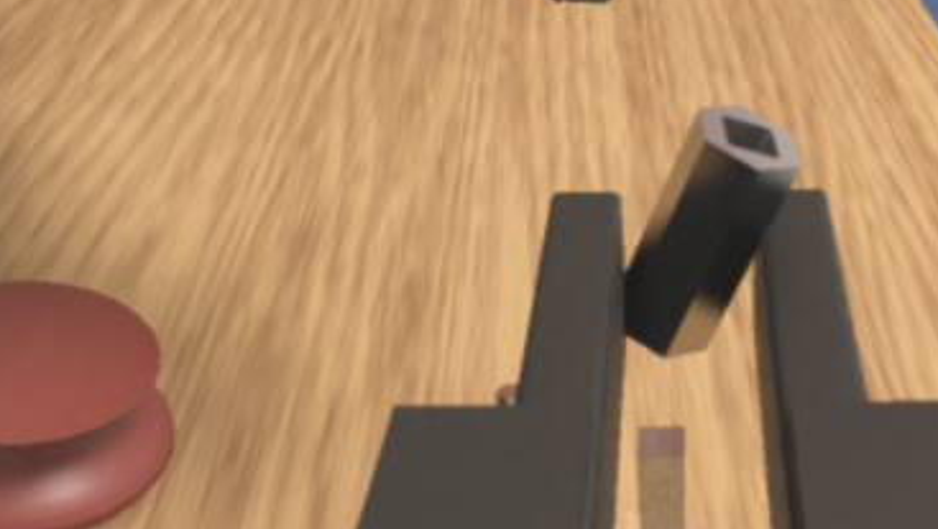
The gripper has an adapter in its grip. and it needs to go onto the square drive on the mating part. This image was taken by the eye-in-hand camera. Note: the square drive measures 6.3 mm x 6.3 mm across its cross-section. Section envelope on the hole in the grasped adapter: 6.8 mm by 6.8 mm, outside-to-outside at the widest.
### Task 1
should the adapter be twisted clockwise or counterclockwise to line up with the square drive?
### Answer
clockwise
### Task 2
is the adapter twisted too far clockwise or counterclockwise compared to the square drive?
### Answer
counterclockwise
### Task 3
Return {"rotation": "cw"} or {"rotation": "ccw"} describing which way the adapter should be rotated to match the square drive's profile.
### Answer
{"rotation": "cw"}
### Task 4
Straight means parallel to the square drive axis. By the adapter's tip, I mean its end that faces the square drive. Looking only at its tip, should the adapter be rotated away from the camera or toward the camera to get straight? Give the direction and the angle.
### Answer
Toward the camera, 4°
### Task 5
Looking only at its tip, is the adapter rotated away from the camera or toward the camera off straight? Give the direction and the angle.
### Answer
Away from the camera, 4°
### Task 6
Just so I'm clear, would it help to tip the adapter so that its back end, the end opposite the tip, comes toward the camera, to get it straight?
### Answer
No
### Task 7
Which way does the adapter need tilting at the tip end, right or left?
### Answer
Right
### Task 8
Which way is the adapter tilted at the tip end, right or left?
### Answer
Left
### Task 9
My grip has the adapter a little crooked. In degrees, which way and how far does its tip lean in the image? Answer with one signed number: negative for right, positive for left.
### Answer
22°
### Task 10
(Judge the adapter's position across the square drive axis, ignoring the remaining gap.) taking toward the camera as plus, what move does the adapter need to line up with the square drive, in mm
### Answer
+5.9 mm
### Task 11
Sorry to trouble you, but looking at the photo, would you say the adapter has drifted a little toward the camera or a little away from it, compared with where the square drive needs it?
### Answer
away
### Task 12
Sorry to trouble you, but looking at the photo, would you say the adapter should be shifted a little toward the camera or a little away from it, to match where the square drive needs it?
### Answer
toward
